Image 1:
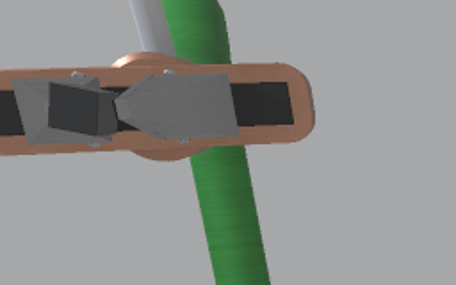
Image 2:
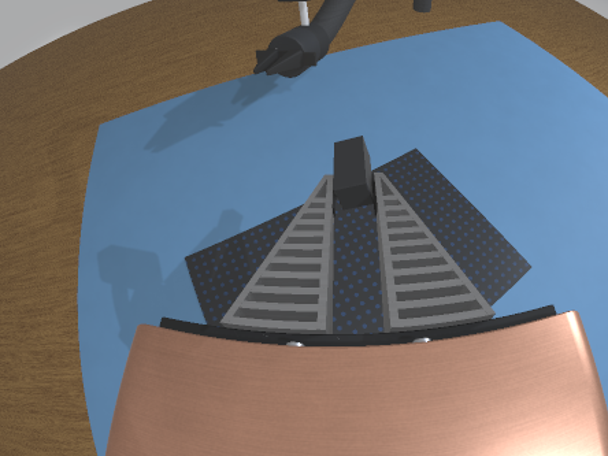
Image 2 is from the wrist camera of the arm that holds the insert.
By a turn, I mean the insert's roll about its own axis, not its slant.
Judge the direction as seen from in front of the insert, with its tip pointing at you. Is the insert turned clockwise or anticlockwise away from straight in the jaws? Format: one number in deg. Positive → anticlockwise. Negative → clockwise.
-14.7
